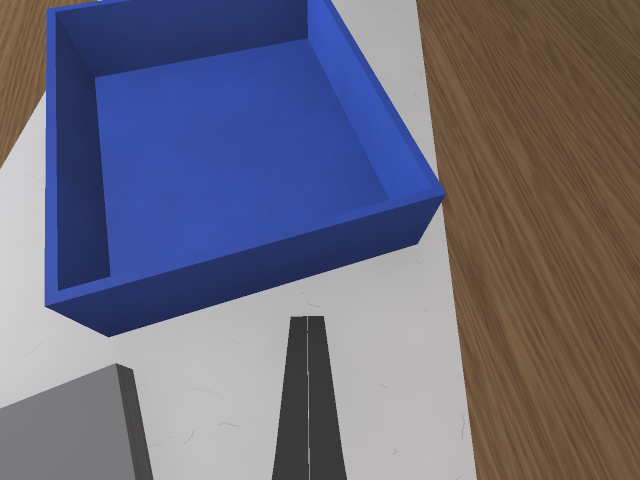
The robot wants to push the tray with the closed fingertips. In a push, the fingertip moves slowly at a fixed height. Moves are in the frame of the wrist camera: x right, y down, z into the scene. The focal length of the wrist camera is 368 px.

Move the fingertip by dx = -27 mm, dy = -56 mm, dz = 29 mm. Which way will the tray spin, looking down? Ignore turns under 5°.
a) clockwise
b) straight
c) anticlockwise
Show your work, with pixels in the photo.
The push goes from [307, 325] to [254, 197].
In the photo, it goes mostly up.
The center of mass is at [229, 134]. Projected to the push's height, it's at [232, 145].
The push's line passes through the center of mass.
Pushing up, through the center of mass, slides it with almost no turn.
Answer: b

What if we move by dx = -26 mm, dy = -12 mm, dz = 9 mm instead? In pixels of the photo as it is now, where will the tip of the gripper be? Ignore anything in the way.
[249, 292]
